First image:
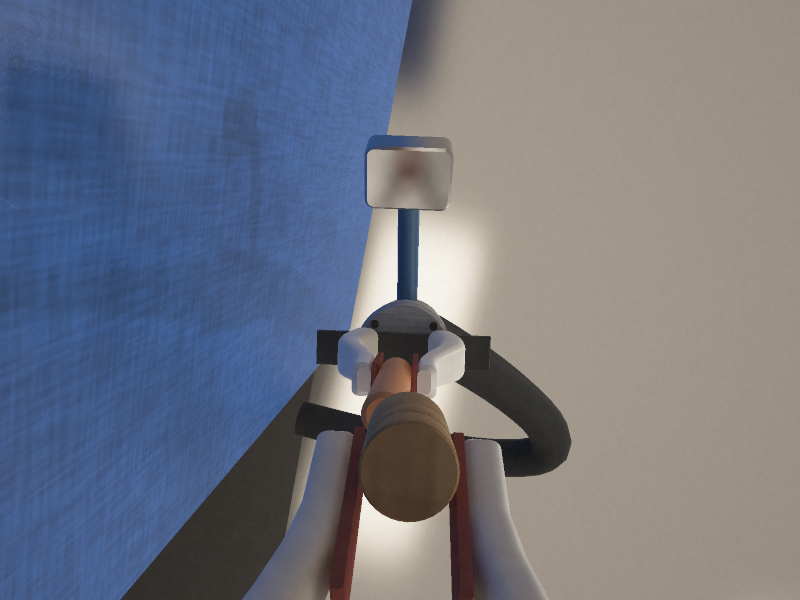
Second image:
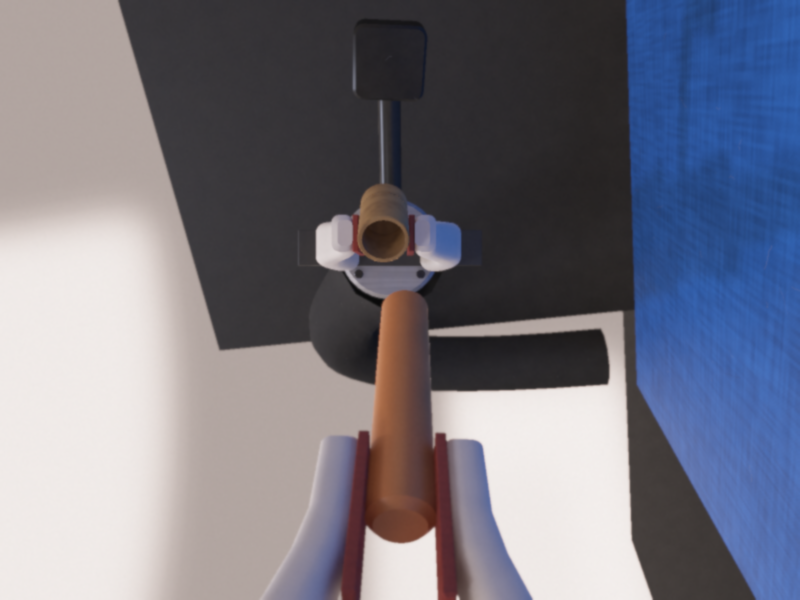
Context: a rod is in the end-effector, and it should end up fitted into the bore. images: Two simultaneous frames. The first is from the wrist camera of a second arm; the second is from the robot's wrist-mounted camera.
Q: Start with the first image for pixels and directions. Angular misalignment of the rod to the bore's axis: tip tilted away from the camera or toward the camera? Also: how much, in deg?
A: 1 degree away
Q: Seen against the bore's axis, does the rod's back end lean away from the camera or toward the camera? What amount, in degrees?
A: 1 degree toward
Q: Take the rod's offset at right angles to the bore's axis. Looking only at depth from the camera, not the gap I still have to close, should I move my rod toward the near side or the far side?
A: Toward the near side.
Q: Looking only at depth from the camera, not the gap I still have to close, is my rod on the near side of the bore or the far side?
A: It's on the far side.
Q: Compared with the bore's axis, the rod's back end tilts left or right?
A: Right
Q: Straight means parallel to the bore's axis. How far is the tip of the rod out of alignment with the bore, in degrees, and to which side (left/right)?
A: 2 degrees, left
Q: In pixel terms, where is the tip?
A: [383, 415]
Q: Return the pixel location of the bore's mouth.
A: [407, 430]
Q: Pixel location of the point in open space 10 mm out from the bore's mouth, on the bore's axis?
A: [407, 420]
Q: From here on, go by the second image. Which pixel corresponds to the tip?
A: [404, 306]
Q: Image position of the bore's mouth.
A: [383, 239]
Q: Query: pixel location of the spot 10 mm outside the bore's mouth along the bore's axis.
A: [383, 253]
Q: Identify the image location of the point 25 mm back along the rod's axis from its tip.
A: [403, 358]
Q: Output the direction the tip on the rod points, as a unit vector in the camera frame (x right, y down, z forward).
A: [0.02, -0.52, 0.85]
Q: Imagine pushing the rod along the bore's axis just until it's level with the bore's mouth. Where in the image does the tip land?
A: [402, 251]
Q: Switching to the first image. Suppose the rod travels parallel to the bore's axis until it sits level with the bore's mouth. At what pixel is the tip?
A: [378, 449]
